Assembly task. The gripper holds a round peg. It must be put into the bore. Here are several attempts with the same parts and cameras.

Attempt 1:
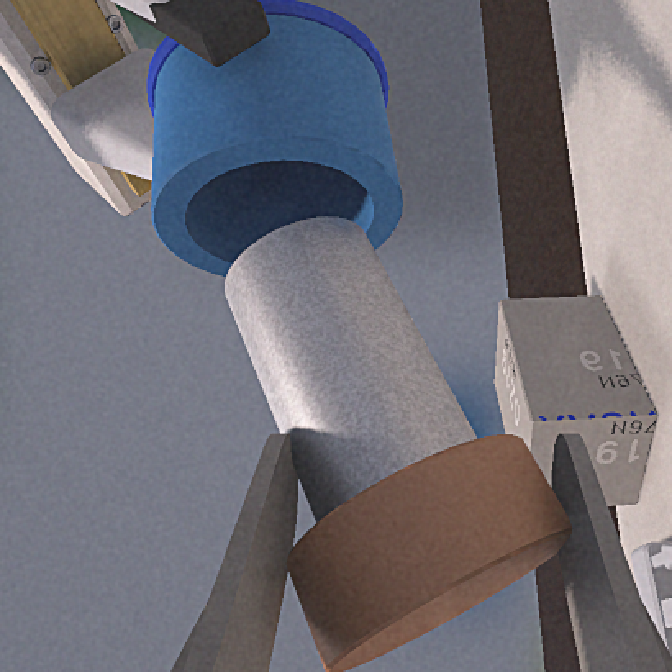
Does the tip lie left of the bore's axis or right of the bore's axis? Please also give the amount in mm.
2.1 mm right

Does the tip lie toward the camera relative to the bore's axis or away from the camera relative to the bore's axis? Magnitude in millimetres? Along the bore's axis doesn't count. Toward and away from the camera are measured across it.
5.4 mm away

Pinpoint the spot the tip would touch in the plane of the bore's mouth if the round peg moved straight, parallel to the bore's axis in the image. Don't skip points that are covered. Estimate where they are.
[295, 236]

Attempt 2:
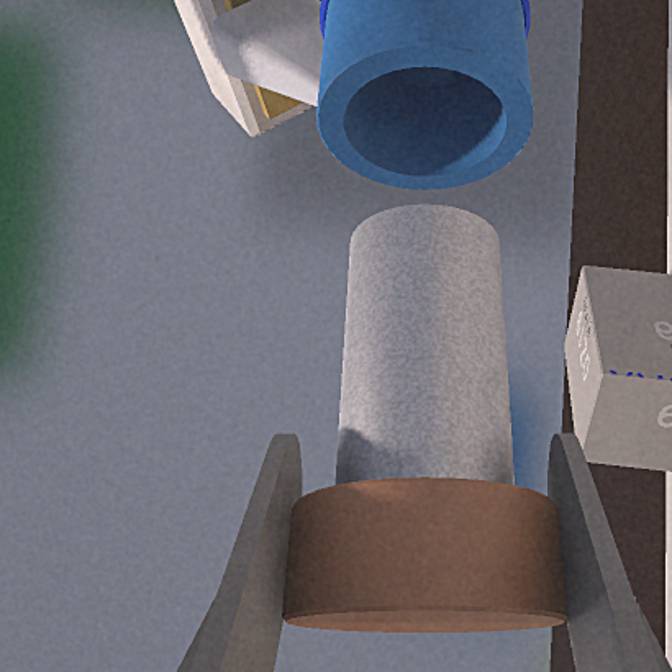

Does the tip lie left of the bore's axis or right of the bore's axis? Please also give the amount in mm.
0.0 mm

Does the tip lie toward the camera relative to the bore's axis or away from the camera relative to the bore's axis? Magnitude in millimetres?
0.0 mm

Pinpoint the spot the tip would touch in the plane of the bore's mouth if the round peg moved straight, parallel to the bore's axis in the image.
[424, 126]
